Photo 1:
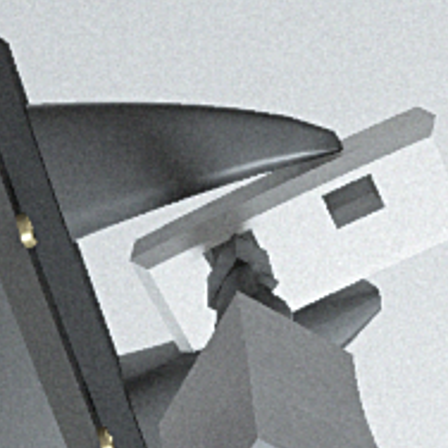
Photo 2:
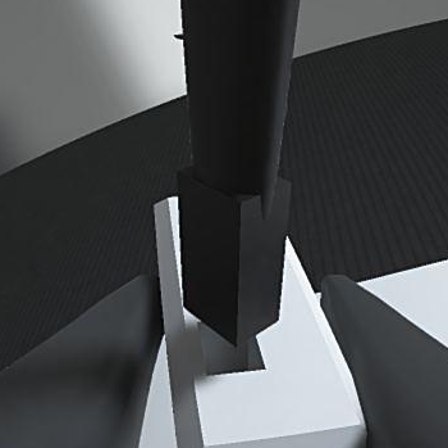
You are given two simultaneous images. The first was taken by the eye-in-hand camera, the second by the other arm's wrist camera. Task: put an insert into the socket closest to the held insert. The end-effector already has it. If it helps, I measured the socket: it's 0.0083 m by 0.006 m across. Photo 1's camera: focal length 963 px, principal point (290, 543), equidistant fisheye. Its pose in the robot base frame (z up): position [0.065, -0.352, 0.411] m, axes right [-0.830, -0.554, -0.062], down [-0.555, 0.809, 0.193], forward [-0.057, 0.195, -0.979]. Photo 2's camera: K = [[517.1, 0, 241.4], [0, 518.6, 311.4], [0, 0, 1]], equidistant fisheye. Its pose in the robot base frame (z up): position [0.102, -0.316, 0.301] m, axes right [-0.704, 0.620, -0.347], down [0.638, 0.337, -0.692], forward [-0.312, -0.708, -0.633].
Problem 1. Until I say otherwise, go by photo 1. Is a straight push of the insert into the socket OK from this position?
No. Roll the insert 33 degrees clockwise, as seen from its rear end. Then slide it straight in.
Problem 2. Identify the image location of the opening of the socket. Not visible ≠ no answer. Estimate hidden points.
(235, 257)
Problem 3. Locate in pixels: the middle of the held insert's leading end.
(236, 263)
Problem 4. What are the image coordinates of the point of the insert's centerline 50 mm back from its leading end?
(254, 389)
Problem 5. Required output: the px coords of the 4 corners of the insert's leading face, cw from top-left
(233, 233), (265, 250), (239, 293), (208, 276)
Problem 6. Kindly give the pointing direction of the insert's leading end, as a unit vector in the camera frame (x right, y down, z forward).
[-0.09, -0.52, 0.85]
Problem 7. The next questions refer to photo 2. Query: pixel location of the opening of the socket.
(229, 344)
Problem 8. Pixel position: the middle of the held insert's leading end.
(230, 316)
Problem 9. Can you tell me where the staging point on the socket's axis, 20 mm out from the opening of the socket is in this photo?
(233, 167)
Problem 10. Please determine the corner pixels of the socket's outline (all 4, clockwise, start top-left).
(197, 321), (250, 316), (266, 369), (206, 375)
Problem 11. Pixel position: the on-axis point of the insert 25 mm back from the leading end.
(235, 62)
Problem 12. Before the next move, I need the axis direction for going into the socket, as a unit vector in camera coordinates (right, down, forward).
[-0.03, 0.77, 0.64]
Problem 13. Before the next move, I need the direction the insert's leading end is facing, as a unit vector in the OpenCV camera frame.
[-0.03, 0.77, 0.64]
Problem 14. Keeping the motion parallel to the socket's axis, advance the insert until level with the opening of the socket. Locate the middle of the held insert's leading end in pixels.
(229, 343)
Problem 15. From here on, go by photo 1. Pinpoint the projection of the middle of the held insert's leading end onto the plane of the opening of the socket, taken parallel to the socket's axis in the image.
(235, 257)
